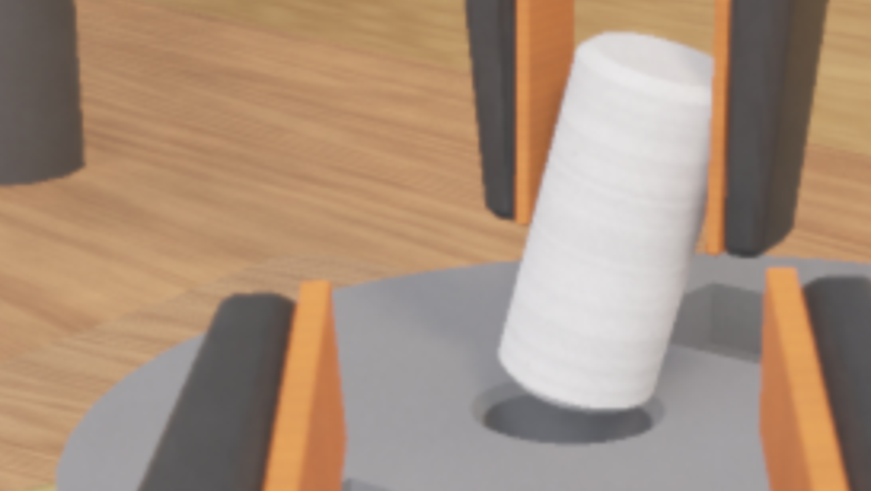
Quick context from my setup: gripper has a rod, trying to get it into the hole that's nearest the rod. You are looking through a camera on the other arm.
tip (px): (573, 379)
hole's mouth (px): (567, 408)
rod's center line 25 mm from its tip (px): (612, 239)
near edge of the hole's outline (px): (567, 439)
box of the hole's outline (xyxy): [482, 380, 652, 439]
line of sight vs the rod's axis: 65°
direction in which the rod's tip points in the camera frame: [-0.24, 0.87, 0.43]
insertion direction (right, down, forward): [-0.02, 0.94, 0.33]
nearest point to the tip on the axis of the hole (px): (568, 376)
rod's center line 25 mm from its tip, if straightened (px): (576, 229)
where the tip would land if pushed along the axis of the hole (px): (572, 412)

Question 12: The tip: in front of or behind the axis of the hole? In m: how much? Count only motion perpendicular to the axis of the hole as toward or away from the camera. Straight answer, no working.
0.0015 m in front

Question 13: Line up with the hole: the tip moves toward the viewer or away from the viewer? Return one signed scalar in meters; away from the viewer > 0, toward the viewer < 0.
0.0015

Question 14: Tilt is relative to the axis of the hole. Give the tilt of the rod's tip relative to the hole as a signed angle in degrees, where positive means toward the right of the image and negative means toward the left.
-13°

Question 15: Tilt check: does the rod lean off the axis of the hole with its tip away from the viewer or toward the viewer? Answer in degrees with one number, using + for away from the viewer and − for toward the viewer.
7

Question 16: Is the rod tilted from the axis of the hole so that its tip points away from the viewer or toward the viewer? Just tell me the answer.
away
